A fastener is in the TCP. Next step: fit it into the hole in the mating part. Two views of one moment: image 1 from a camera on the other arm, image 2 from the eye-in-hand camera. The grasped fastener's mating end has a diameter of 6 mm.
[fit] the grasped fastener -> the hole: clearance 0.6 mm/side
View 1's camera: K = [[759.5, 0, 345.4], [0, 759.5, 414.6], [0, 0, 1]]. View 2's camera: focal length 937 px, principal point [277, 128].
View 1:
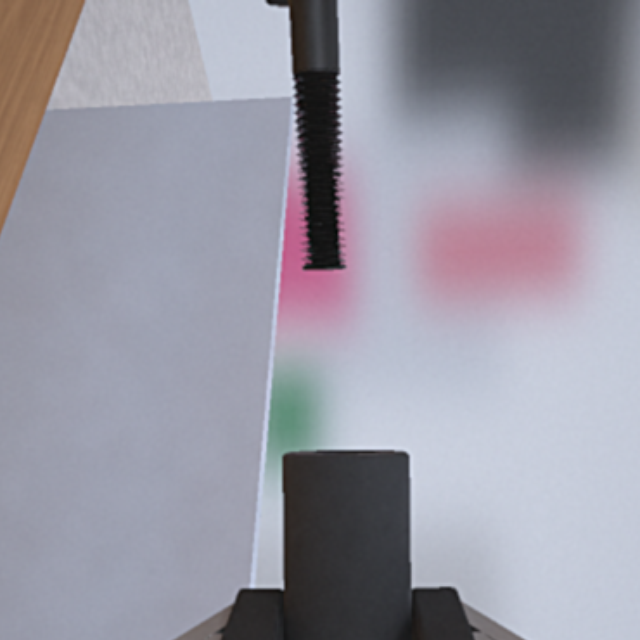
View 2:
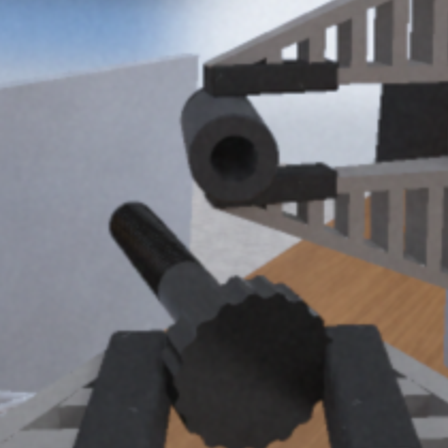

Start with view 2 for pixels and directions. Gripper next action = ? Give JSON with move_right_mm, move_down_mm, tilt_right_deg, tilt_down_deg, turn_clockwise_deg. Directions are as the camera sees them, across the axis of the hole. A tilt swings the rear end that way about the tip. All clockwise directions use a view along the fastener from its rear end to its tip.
{"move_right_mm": 15.0, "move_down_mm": -2.6, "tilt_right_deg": -15, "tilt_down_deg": -1, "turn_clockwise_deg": 0}
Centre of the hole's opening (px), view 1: [346, 452]
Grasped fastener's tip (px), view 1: [324, 269]
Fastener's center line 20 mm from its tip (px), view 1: [317, 101]
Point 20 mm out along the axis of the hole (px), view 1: [344, 266]
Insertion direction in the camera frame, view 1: [0.01, 1.00, 0.00]
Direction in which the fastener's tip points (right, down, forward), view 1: [0.04, 0.97, 0.25]
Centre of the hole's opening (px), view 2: [234, 159]
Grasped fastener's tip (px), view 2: [131, 223]
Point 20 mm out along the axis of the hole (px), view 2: [248, 193]
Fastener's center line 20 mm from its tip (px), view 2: [177, 278]
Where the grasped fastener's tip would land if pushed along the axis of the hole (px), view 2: [133, 179]
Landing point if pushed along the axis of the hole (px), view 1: [326, 446]
